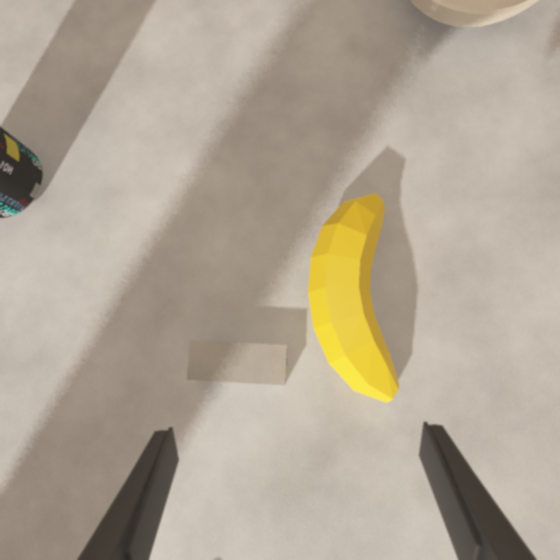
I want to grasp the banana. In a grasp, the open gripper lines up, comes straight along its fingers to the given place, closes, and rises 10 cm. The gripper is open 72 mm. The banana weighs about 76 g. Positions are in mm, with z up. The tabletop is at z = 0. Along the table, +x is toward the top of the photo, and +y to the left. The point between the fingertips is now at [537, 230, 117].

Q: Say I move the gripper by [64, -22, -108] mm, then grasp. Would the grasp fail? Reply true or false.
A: false
